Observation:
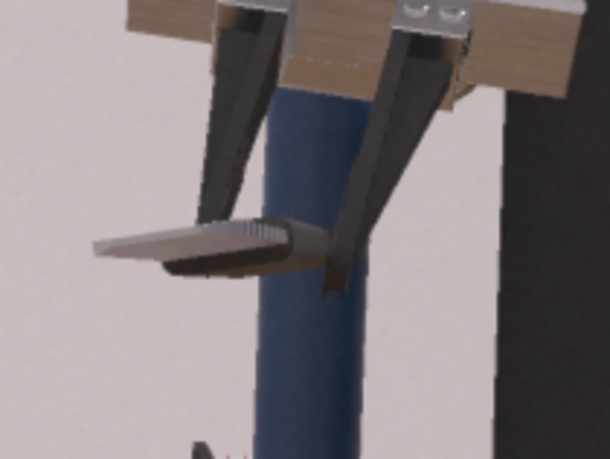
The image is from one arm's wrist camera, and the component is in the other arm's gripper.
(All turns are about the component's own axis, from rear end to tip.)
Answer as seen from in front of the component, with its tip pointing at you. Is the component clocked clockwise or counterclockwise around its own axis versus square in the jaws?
counterclockwise
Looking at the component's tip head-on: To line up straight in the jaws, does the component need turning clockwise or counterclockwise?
clockwise
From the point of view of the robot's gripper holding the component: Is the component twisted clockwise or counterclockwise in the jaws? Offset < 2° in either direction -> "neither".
clockwise
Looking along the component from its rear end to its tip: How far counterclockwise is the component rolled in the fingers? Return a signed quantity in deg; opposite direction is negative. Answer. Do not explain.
-18.6
